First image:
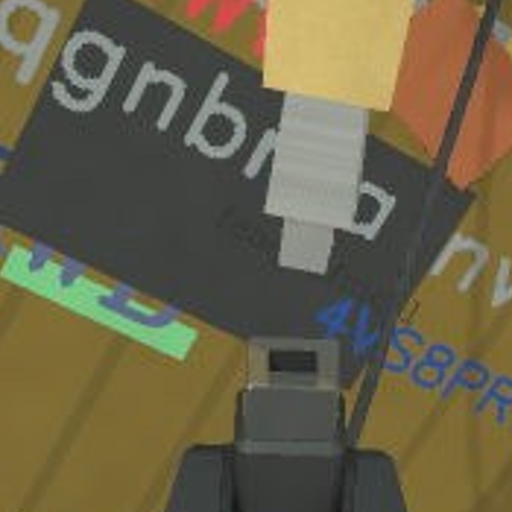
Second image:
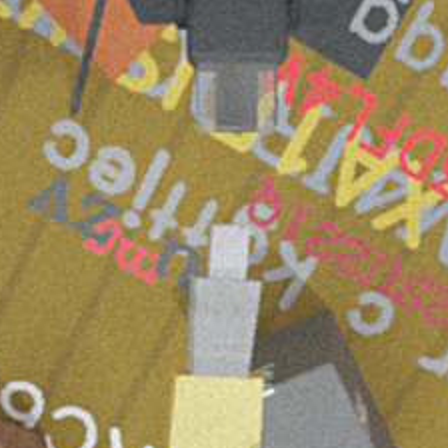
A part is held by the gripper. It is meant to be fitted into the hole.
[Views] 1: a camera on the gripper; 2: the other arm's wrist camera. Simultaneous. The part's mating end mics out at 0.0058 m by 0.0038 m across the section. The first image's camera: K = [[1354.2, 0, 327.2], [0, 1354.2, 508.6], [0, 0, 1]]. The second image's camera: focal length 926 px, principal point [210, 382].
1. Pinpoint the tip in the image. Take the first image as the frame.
[304, 261]
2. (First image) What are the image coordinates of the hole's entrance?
[292, 361]
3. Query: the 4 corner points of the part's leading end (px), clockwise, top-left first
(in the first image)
[283, 247], [329, 256], [324, 274], [278, 265]
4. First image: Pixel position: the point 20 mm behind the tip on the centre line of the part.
[325, 116]
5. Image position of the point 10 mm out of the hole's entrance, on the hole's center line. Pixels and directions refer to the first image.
[295, 299]
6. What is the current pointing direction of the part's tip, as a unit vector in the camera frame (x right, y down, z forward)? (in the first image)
[-0.13, 0.67, 0.73]
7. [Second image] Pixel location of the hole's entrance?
[235, 130]
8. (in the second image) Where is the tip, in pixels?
[229, 225]
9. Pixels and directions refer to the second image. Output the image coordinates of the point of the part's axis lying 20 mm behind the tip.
[219, 349]
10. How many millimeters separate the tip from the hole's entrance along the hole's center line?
14.3 mm
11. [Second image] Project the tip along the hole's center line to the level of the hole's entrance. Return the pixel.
[229, 131]
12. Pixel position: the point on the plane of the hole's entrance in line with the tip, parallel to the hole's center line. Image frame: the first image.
[299, 350]
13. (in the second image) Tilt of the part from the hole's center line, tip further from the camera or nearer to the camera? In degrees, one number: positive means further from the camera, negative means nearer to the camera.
0
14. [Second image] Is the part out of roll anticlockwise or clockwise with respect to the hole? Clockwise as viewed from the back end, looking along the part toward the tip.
clockwise
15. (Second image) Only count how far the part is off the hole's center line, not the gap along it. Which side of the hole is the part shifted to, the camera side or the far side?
The far side, 2.1 mm.
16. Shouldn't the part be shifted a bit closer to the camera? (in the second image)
Yes
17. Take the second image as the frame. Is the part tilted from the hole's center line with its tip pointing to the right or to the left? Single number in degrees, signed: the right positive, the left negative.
5
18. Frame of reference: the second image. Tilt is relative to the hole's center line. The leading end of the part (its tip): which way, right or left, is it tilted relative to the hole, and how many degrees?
Right, 5°
